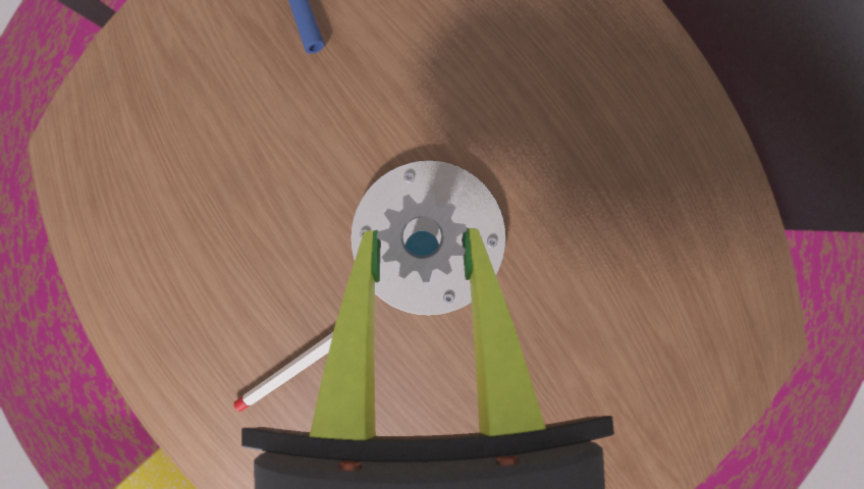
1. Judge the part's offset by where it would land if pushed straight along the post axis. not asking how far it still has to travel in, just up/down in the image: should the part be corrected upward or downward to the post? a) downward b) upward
a
